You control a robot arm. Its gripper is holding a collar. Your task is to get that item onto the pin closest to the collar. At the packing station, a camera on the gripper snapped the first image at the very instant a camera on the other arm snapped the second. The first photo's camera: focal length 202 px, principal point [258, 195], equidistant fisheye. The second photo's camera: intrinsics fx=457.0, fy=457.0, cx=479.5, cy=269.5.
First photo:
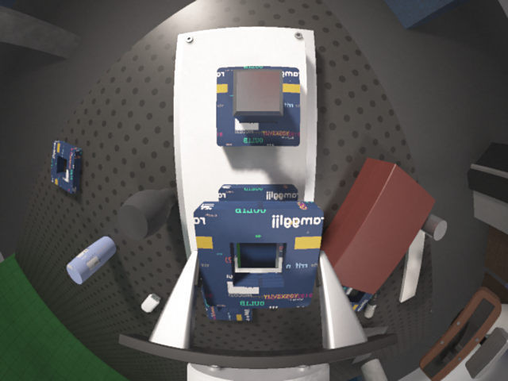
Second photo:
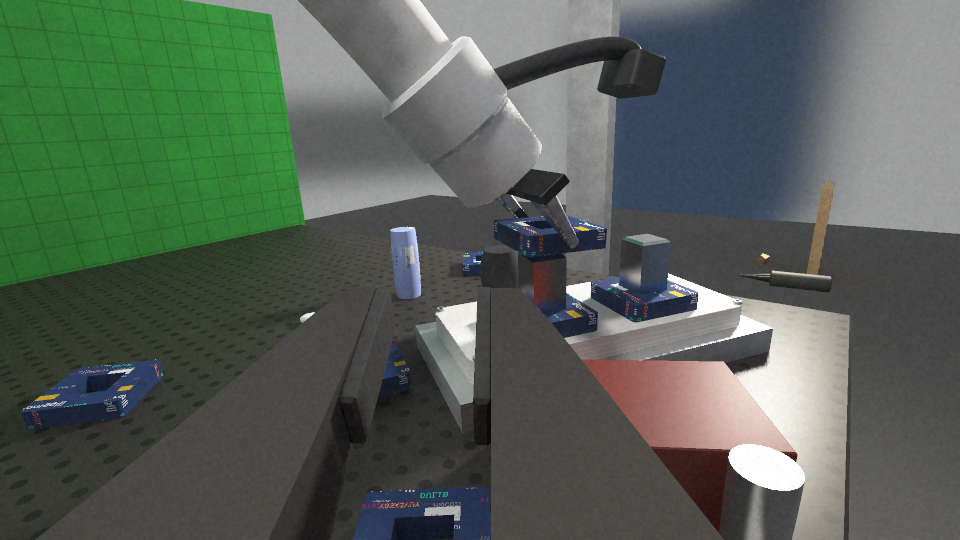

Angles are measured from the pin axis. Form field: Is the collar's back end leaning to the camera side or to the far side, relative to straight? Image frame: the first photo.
The back end leans 2° to the camera side.

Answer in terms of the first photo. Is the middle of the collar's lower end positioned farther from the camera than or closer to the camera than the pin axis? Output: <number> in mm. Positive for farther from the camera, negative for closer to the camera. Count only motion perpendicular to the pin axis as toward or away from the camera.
-4.2

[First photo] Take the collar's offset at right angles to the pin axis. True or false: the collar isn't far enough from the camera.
True
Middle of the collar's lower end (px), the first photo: [258, 253]
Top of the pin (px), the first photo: [258, 253]
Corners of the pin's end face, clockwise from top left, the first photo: [239, 236], [276, 236], [275, 267], [240, 267]
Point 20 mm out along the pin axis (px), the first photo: [258, 273]
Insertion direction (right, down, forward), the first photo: [0.00, -0.26, 0.96]
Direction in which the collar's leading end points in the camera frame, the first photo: [0.00, -0.24, 0.97]
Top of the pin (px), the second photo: [541, 253]
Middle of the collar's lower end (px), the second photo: [547, 243]
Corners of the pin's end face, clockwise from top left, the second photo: [521, 251], [548, 247], [562, 254], [534, 258]
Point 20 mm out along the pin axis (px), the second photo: [541, 224]
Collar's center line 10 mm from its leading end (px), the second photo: [547, 228]
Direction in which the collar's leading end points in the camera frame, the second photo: [0.02, 0.96, 0.29]
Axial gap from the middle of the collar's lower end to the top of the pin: 6.7 mm
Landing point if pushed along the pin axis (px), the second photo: [547, 252]
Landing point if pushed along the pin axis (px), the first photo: [258, 246]
